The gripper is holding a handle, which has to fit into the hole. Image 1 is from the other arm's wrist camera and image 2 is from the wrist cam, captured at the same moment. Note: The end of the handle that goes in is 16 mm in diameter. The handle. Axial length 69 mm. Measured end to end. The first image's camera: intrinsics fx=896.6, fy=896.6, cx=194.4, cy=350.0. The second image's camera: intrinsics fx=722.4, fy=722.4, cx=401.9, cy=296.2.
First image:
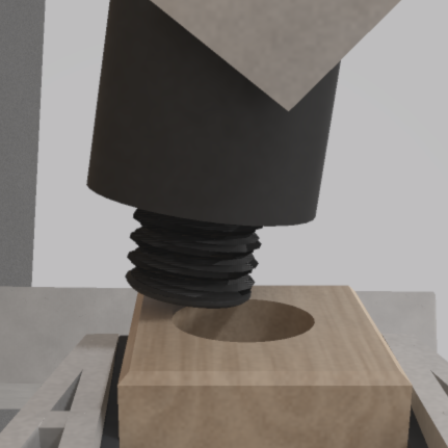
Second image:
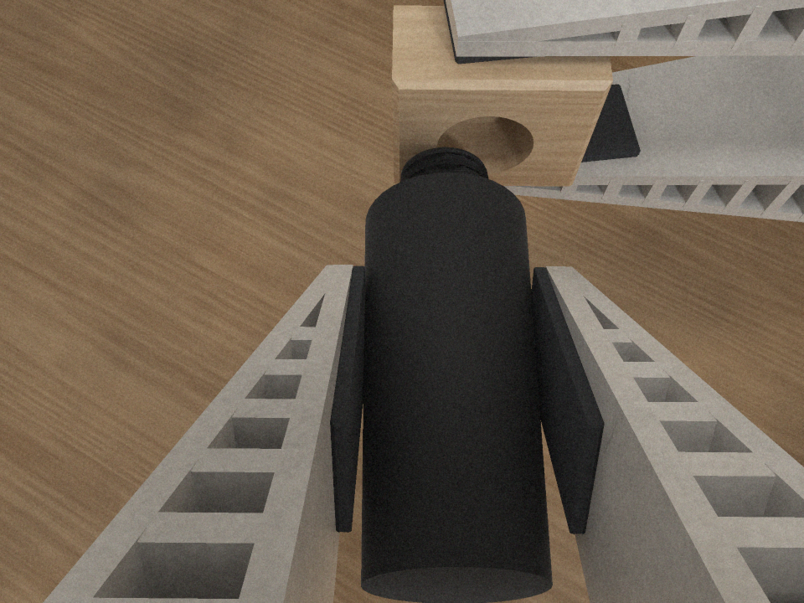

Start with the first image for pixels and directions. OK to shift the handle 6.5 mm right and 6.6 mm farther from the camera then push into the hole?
No. That move goes the wrong way. Tilt the handle's tail end 8 deg left, pivoting on its leading end. Shift the handle 6.5 mm right and 6.6 mm closer to the camera. Then slide it straight in.
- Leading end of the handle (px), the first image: (188, 289)
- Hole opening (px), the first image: (243, 319)
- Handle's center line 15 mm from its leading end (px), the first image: (206, 166)
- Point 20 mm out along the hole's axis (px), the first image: (246, 143)
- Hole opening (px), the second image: (484, 147)
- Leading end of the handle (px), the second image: (443, 175)
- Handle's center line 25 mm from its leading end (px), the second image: (447, 294)
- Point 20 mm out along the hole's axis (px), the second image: (489, 250)
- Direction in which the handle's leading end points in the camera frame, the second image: [0.01, -0.85, 0.53]
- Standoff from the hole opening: 1.7 mm
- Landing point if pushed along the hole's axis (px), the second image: (443, 168)
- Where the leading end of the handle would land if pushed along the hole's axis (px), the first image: (188, 302)
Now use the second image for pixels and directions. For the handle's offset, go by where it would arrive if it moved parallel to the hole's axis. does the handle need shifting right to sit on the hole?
yes
